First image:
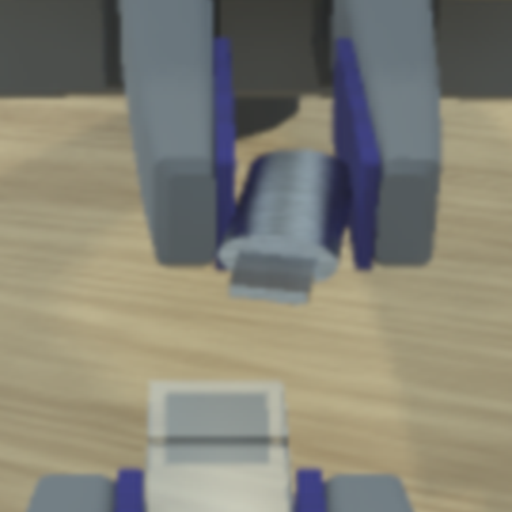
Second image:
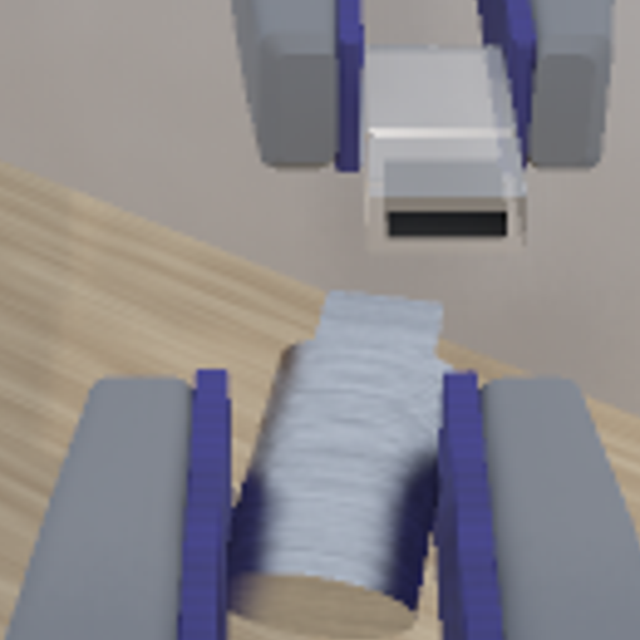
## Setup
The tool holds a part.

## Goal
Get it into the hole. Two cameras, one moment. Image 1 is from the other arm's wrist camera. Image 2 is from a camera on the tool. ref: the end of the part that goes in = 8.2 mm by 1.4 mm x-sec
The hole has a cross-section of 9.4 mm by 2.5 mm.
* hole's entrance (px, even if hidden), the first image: (216, 404)
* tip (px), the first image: (268, 295)
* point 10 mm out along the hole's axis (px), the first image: (215, 341)
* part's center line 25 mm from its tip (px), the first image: (299, 184)
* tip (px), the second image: (385, 303)
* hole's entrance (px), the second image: (446, 225)
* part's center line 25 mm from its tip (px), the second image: (321, 567)
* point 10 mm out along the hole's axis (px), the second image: (454, 305)
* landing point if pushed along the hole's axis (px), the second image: (379, 192)
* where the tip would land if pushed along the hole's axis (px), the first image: (274, 377)
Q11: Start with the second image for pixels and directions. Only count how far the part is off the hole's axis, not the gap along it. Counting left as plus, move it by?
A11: -5.0 mm
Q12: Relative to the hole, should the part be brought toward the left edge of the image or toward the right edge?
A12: It should be brought toward the right edge.
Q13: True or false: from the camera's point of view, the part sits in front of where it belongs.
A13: True
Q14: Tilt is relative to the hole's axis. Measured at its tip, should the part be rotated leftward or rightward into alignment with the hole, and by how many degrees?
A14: Leftward, 11°
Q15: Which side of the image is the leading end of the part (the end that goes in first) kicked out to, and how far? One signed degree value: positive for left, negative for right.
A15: -11°
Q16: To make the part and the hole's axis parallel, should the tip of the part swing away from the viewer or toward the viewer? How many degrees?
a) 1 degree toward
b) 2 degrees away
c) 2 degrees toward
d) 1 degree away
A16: b
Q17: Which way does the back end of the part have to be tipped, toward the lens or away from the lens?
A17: Toward the lens
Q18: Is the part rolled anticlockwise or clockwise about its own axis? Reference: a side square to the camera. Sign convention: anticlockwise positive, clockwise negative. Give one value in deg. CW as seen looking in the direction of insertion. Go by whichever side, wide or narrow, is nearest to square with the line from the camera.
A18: 8
